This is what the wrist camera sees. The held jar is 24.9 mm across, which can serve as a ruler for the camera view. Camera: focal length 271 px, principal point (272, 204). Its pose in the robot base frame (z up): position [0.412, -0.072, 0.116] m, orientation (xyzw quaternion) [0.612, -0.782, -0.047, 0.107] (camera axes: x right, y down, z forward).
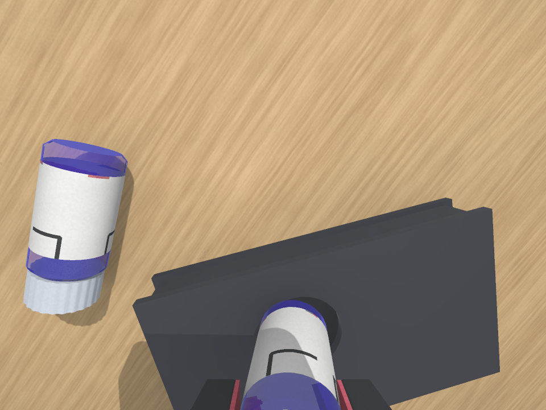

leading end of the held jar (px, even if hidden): (293, 328)
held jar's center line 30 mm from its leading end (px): (291, 394)
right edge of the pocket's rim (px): (340, 322)
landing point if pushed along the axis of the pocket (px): (292, 324)
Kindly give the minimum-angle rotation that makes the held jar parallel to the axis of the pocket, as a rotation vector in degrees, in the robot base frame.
[11, -6, 0]
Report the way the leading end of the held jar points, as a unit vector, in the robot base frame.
[-0.10, -0.18, -0.98]
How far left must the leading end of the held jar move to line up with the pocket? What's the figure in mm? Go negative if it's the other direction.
-2
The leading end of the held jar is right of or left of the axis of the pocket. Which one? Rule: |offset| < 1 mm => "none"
left
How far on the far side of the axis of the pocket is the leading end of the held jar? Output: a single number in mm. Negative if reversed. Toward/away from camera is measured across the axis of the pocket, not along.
-6
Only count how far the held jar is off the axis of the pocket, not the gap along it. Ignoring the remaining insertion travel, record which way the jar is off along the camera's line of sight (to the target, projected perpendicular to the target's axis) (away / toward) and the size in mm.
Toward, 6 mm
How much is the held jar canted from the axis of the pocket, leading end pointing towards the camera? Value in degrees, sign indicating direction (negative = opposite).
-7
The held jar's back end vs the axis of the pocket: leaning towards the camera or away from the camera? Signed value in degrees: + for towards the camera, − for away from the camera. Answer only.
7
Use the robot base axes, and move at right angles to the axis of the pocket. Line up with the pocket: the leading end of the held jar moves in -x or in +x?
-x
